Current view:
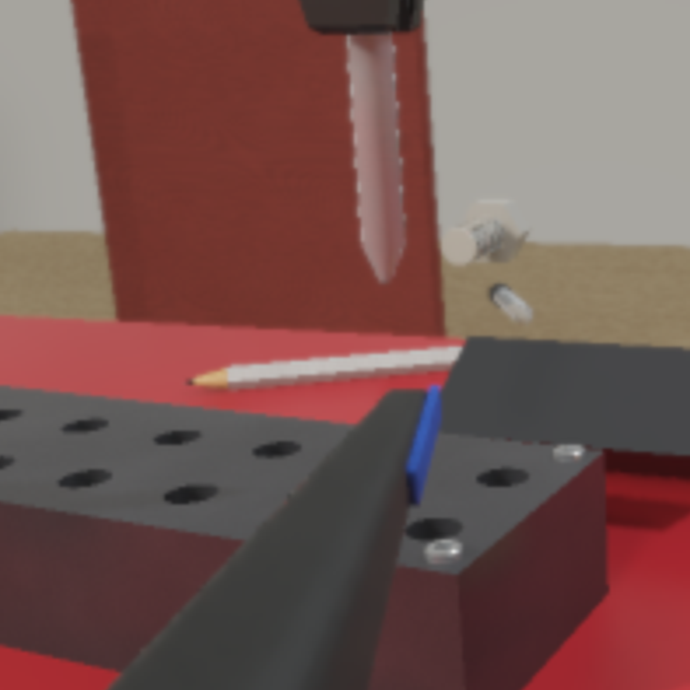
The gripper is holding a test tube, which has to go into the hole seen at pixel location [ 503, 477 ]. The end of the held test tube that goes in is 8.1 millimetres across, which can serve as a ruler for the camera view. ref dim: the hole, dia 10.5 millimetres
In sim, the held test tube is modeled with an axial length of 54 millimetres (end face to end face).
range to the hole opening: 24.0 cm
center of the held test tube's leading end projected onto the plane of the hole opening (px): [402, 477]
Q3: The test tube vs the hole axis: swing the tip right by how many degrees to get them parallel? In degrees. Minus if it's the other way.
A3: 1
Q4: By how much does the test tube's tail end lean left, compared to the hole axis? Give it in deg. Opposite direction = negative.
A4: -1
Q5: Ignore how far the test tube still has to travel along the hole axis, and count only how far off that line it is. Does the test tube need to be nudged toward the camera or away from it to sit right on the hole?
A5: Toward it
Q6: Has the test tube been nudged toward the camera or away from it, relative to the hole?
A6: Away from it
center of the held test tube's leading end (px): [386, 280]
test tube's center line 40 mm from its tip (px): [371, 63]
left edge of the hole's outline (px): [476, 479]
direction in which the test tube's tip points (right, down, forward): [0.02, 0.96, 0.27]
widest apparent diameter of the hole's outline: 53 px
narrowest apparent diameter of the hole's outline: 19 px
